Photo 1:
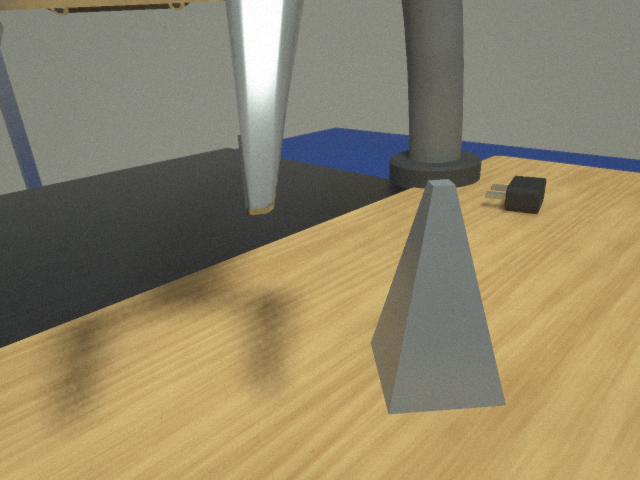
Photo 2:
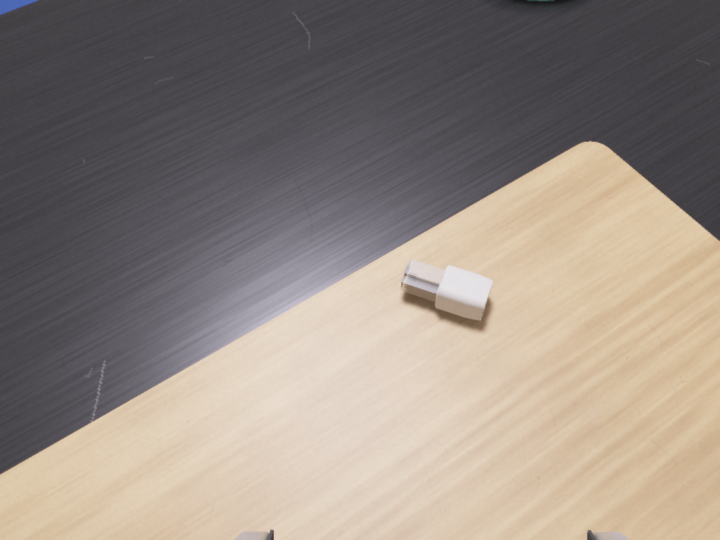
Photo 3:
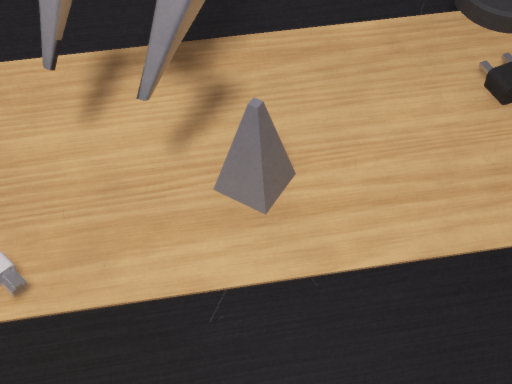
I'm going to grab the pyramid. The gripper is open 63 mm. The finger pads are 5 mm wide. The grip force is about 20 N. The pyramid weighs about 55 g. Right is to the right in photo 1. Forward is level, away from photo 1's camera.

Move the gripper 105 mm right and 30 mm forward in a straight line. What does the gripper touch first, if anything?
Nothing
